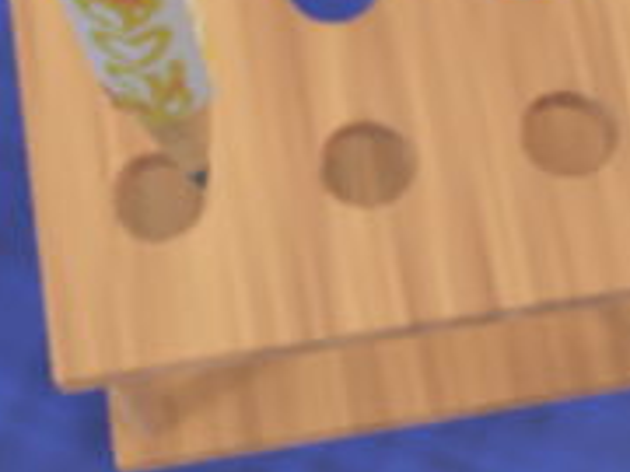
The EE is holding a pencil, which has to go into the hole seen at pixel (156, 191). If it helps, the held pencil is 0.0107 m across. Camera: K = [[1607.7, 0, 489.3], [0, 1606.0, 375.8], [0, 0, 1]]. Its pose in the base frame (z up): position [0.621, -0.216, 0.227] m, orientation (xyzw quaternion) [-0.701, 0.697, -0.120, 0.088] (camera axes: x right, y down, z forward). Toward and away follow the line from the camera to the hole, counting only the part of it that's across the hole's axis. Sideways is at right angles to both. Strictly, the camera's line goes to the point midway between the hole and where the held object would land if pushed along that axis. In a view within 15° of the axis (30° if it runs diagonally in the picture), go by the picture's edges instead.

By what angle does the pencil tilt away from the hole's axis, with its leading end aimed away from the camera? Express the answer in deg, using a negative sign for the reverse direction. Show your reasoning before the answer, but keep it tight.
Leading end at [203, 183]
30 mm back along its center line: [145, 32]
If it were straight, that would be at [158, 38]
The difference has a component of 9.6 px away from the camera
At about 10.68 px/mm, that's 9.6 / 10.68 = 0.9 mm
Its top leans asin(0.9 / 30) = 2° that way, so its leading end points towards the camera
So: -2
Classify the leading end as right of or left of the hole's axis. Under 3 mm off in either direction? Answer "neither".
right
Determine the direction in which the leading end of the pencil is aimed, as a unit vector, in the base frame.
[-0.02, -0.04, -1.00]
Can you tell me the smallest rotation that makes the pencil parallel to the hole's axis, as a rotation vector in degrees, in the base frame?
[2, -1, 0]
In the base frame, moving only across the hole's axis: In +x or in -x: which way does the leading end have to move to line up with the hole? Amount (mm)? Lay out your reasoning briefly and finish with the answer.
Move right ≈ -5.1 mm, along [0.35, -0.94, 0.00]
Move away from the camera ≈ 13.9 mm, along [0.94, 0.35, 0.00]
x: -5.1 × 0.35 + 13.9 × 0.94 = 11.3 mm
So: +x, 11.3 mm
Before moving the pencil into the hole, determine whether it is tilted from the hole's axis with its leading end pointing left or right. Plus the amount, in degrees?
right, 2 degrees
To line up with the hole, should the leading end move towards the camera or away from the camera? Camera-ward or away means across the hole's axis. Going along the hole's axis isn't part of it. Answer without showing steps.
away
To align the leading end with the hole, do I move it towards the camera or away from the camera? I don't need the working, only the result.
away
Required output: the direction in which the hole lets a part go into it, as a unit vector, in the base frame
[0.00, 0.00, -1.00]
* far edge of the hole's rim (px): [142, 150]
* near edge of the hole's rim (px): [170, 233]
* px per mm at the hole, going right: 8.4
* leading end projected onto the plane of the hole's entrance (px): [233, 280]
